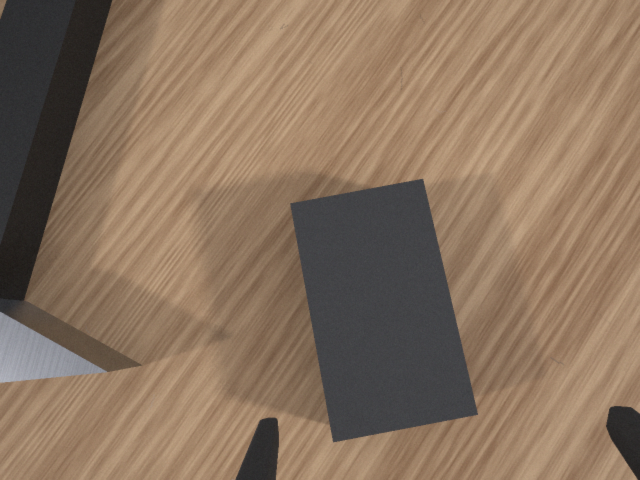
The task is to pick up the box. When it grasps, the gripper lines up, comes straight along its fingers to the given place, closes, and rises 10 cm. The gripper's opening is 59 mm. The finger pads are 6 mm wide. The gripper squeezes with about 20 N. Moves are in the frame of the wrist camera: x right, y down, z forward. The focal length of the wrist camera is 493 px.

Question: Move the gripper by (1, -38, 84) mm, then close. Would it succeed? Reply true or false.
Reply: false

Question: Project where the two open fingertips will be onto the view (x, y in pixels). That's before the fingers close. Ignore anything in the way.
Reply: (301, 227) and (469, 220)

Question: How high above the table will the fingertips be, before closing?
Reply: 34 mm

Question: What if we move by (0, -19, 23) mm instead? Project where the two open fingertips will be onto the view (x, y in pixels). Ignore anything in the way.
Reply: (287, 308) and (547, 298)

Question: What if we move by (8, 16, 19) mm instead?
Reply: (321, 467) and (593, 458)

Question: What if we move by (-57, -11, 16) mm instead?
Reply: (17, 347) and (292, 337)

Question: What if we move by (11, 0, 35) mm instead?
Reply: (335, 375) and (572, 367)
